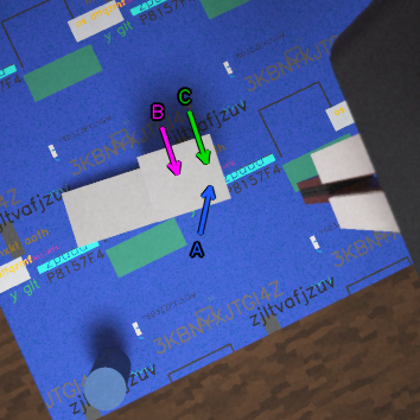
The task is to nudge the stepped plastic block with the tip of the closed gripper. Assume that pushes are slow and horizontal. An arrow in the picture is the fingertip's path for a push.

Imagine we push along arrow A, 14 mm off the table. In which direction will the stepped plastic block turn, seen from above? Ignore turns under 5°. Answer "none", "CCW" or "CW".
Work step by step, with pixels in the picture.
The push goes from (200, 233) to (210, 187).
In the picture, it goes mostly up.
The center of mass is at (169, 186).
The push's line passes right of the center of mass.
Pushing up, right of the center of mass, turns it counterclockwise.
Answer: CCW
